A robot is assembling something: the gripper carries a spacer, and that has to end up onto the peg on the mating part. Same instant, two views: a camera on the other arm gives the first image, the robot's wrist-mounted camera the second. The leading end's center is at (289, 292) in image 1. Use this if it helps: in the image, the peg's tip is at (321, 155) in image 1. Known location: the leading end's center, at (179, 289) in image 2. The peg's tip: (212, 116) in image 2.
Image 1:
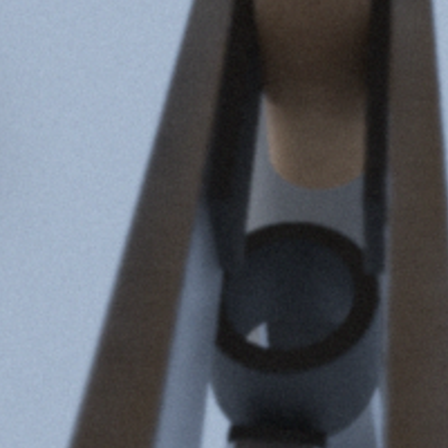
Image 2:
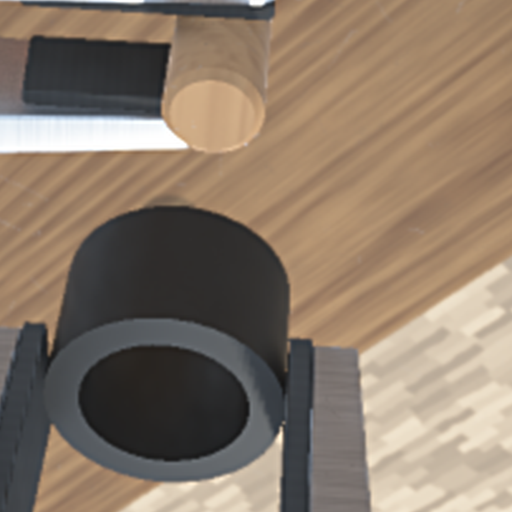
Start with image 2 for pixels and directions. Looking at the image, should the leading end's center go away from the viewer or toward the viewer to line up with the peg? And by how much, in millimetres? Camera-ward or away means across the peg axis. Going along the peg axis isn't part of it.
Toward, 5.5 mm
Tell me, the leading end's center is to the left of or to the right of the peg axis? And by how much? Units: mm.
Left, 1.2 mm
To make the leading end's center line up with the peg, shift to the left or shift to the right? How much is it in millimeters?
Right, 1.2 mm
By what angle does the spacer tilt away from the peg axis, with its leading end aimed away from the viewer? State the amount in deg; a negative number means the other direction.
0
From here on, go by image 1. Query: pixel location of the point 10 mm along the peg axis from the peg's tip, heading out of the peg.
(324, 207)
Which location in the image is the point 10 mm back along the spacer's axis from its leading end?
(292, 334)
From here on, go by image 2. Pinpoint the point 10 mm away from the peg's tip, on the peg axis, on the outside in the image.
(206, 165)
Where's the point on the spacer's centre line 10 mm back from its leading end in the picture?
(170, 351)
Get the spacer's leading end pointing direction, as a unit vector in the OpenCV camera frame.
[0.08, -0.68, 0.73]
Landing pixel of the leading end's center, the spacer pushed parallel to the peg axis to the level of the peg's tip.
(197, 149)
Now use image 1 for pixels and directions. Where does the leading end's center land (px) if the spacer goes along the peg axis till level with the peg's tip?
(277, 163)
